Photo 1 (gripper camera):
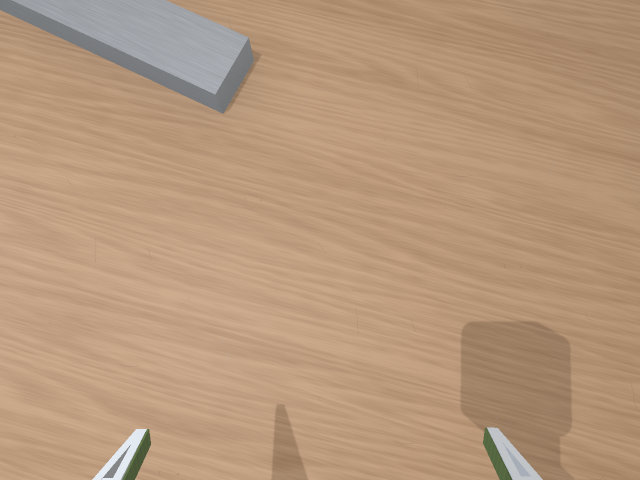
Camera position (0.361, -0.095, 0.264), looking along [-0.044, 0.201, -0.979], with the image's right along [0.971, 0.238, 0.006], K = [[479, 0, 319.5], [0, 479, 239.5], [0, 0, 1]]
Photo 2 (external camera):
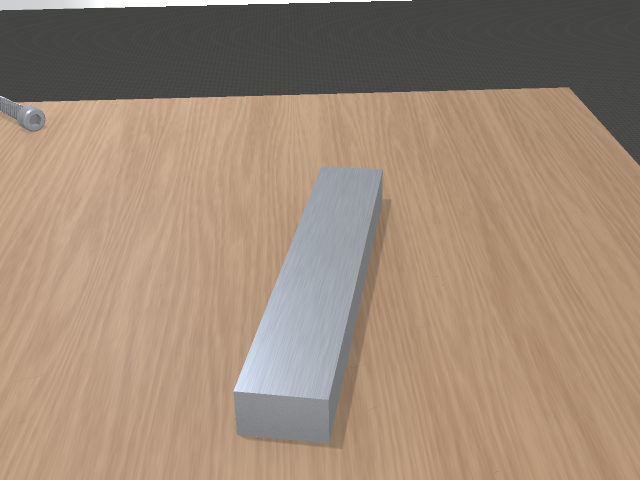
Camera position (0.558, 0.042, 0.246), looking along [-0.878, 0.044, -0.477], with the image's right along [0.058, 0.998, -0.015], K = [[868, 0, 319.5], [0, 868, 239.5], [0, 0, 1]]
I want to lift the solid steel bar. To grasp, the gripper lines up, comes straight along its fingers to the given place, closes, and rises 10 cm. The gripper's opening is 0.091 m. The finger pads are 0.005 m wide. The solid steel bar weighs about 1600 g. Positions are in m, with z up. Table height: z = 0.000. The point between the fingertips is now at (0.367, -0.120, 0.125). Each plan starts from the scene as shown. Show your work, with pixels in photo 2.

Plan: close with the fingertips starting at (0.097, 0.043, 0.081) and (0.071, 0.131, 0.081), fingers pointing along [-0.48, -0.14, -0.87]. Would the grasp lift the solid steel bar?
Open fingertips: (278, 106) and (426, 86)
Their height above the table: 0.081 m
Way in: clear.
Between the pads: nothing. They close 0.065 m short of it.
Answer: No

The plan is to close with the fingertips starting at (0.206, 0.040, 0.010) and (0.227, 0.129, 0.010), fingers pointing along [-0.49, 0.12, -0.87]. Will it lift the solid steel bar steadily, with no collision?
Open fingertips: (281, 320) and (471, 338)
Their height above the table: 0.010 m
Way in: a finger hits the solid steel bar at (270, 309).
Answer: No.
